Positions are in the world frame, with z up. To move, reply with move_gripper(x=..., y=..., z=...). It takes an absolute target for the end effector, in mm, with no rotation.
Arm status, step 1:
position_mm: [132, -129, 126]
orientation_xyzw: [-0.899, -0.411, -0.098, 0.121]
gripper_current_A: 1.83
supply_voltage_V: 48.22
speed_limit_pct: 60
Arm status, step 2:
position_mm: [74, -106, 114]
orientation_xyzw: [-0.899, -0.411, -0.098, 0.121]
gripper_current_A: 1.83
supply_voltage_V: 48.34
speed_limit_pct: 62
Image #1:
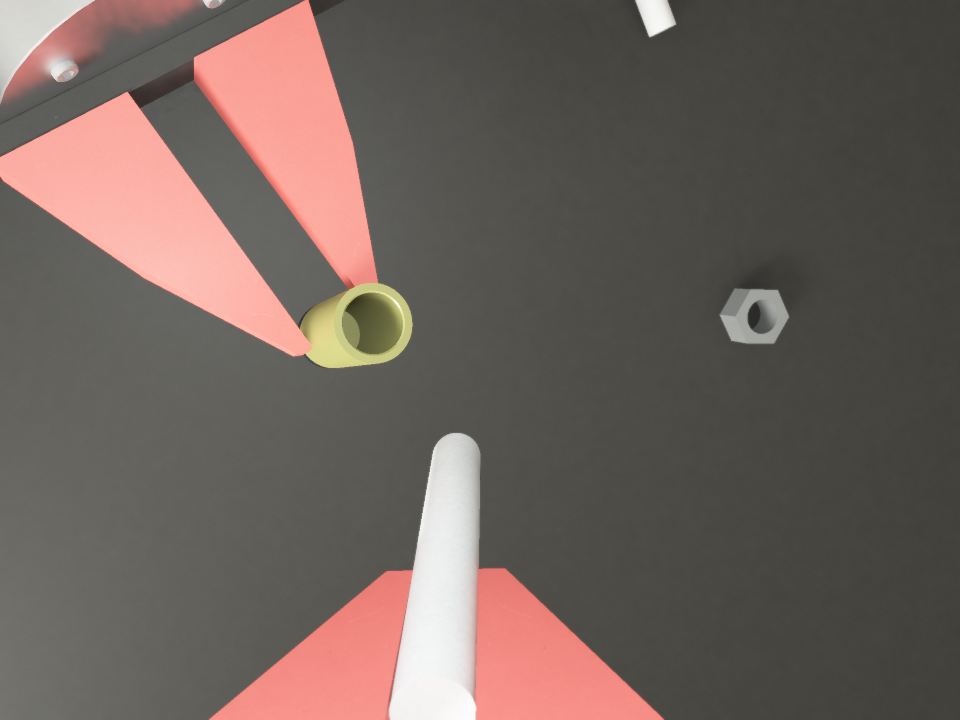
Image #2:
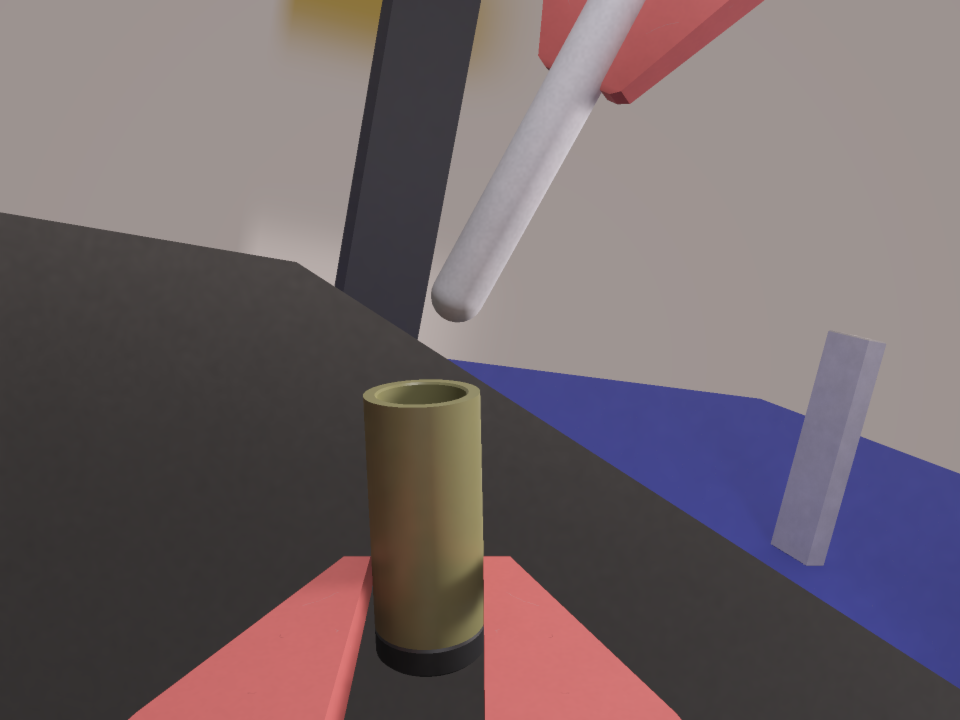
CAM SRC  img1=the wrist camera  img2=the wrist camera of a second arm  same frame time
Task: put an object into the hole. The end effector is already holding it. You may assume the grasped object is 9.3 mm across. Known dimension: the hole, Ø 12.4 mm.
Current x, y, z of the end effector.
[74, -106, 114]
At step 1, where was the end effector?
[132, -129, 126]
